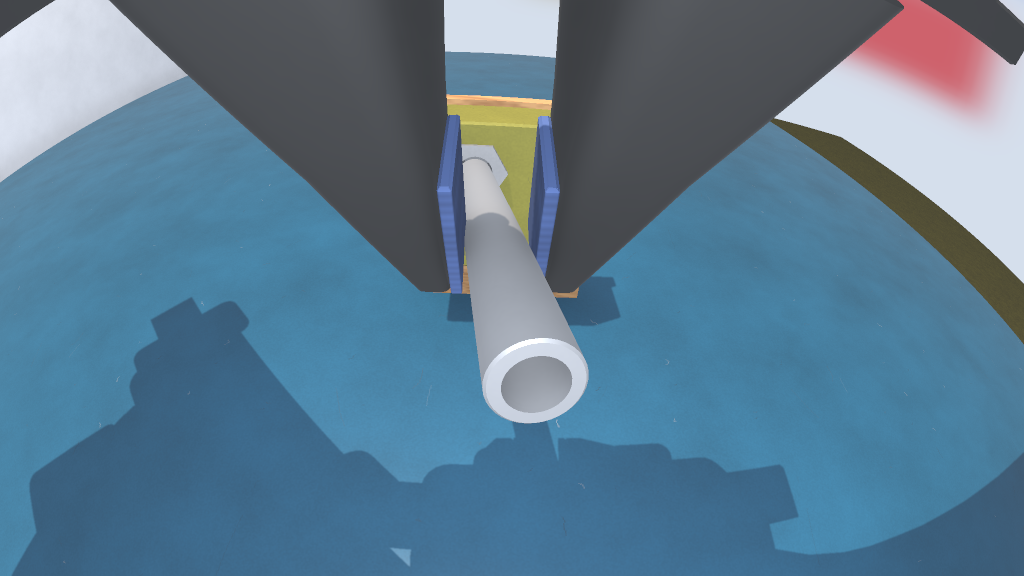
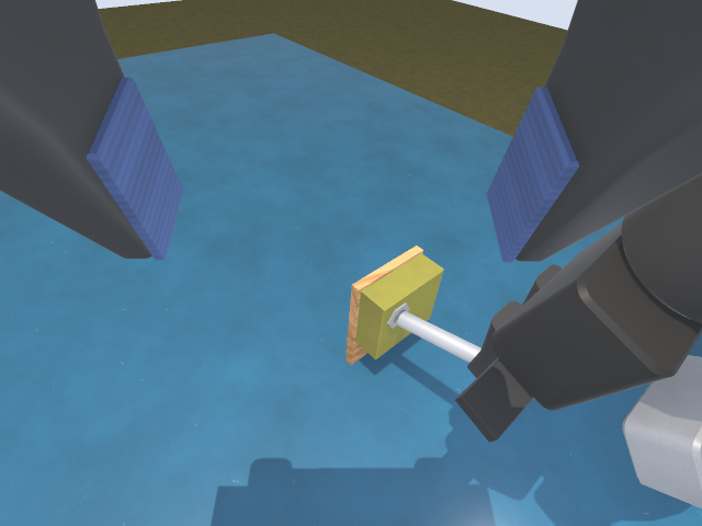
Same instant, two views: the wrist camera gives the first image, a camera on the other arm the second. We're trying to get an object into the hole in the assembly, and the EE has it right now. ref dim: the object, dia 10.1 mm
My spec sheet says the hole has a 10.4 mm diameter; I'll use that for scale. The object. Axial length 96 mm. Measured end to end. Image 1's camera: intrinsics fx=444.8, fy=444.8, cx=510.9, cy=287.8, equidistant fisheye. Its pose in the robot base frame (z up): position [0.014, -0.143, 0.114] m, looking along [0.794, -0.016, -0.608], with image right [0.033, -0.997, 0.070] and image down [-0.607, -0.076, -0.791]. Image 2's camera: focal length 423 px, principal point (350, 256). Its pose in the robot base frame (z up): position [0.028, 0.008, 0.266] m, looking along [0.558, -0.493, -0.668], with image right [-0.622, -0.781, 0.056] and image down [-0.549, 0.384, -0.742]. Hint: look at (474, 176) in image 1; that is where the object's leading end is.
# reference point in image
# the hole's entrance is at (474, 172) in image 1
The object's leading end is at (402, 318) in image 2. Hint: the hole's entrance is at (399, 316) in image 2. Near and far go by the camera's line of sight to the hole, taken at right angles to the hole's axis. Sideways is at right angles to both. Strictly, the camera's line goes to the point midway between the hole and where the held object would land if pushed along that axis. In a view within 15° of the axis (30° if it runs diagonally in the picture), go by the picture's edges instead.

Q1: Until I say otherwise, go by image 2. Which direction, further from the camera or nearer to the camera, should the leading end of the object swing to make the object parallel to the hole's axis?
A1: Nearer
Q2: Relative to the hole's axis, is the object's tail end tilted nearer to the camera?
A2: Yes
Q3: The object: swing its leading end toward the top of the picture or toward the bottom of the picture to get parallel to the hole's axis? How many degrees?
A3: Up, 12°
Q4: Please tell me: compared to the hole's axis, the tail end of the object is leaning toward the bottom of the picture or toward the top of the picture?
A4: Up
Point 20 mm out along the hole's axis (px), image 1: (471, 203)
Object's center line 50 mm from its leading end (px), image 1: (490, 229)
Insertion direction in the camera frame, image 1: [-0.03, -0.61, 0.79]
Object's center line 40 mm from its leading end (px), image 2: (459, 347)
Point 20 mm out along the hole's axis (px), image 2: (423, 336)
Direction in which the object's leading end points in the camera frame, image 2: [-0.73, -0.32, 0.60]
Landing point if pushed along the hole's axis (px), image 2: (399, 316)
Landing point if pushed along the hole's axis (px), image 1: (474, 172)
